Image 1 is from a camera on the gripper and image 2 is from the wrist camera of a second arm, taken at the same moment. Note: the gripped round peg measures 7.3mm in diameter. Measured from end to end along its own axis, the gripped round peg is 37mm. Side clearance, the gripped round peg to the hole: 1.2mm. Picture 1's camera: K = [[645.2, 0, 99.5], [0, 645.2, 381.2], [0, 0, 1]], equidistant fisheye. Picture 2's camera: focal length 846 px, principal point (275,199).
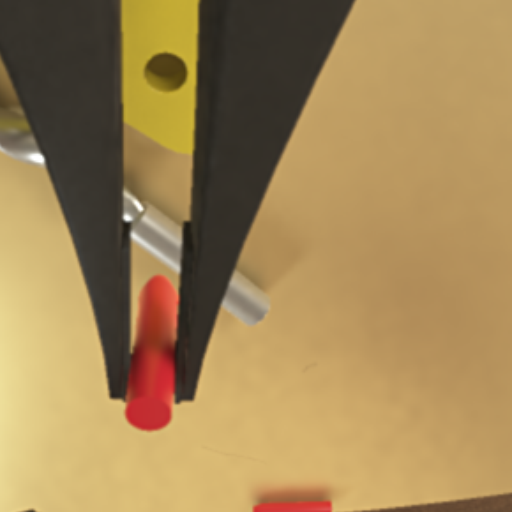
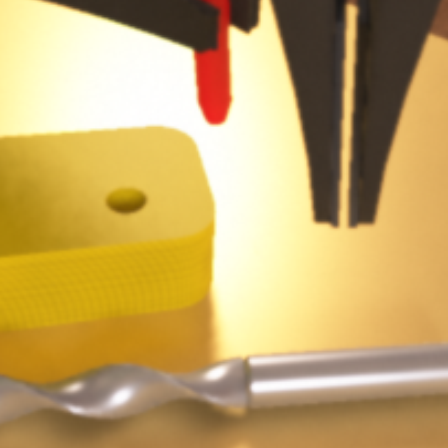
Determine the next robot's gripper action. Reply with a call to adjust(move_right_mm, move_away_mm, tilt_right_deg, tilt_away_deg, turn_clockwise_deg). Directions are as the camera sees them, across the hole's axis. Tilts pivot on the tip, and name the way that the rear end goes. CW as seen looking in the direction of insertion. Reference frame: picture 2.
adjust(-19.4, 23.0, 5, -1, 0)

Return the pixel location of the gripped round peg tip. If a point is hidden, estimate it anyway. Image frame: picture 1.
(159,284)

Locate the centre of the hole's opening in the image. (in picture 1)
(165,73)

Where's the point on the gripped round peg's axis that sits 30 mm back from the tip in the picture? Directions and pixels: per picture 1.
(150,385)

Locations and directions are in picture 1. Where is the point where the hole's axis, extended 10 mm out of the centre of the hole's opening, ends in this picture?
(167,87)

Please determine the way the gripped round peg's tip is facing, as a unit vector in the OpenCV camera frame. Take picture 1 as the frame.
[0.12, -0.65, 0.75]

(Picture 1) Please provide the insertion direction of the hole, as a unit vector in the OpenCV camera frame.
[0.07, -0.71, 0.70]

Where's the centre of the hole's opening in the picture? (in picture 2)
(126,200)

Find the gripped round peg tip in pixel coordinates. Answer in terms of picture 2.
(216,120)

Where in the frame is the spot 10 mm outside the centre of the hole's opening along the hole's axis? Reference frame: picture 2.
(124,167)

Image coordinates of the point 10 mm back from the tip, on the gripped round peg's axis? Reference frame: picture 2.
(213,75)

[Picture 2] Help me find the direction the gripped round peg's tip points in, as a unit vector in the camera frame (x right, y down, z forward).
[0.01, 0.78, 0.62]

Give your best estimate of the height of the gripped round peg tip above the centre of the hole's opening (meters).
0.0395 m

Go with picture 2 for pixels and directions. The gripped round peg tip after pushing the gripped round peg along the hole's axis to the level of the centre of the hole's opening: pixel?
(209,265)

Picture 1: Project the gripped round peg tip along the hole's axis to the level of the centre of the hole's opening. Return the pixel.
(157,188)
